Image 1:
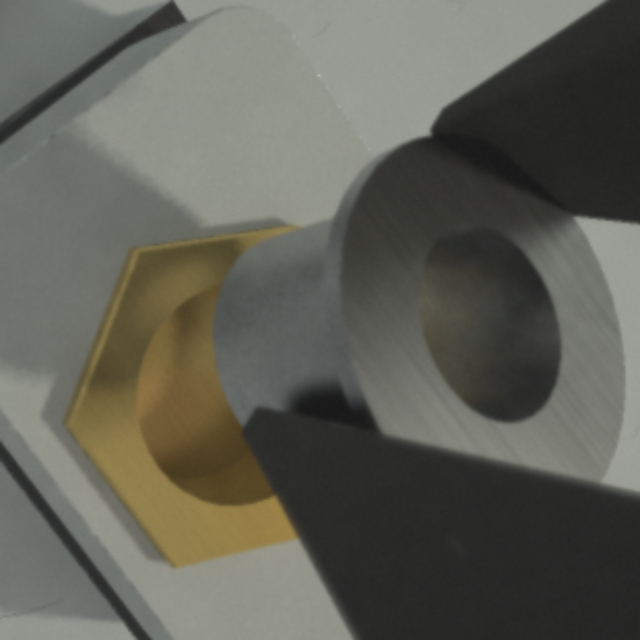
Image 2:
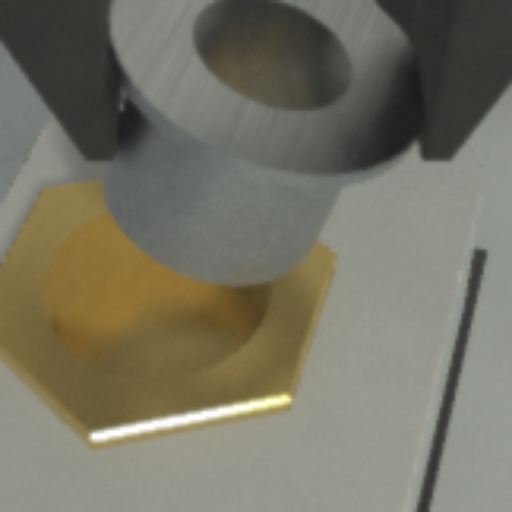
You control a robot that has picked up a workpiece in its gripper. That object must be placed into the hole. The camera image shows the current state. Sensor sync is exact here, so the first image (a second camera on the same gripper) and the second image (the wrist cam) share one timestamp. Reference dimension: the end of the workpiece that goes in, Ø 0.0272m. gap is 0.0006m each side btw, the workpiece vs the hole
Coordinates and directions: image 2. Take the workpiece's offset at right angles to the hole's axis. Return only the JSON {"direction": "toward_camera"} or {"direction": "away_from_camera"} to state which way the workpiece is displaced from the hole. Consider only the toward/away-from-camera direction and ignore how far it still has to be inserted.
{"direction": "away_from_camera"}
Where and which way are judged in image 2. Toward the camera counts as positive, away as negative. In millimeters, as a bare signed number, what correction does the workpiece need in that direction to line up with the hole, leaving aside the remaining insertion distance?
2.7
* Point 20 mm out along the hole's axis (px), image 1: [336, 428]
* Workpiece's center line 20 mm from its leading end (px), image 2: [262, 76]
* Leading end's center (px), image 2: [211, 196]
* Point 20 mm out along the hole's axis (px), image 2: [151, 172]
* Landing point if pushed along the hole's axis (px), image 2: [212, 266]
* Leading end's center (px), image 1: [309, 350]
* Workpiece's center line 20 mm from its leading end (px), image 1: [456, 327]
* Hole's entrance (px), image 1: [239, 393]
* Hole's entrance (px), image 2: [157, 285]
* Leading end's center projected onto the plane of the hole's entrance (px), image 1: [250, 335]
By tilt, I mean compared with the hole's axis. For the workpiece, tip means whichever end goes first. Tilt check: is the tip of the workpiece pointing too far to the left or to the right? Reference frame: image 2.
left
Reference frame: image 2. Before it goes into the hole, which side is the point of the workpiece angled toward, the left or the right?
It's angled toward the left.
